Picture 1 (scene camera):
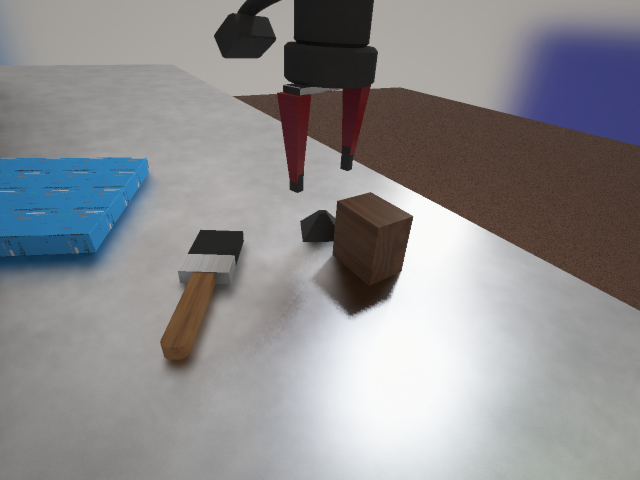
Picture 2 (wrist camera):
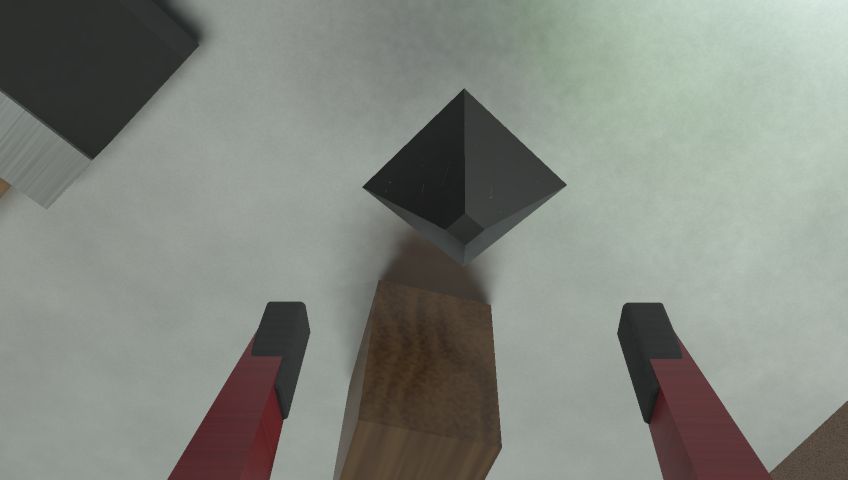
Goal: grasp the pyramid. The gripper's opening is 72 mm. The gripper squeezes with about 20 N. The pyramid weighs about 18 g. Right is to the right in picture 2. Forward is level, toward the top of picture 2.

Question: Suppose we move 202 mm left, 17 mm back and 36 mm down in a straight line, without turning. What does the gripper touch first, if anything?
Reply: Nothing
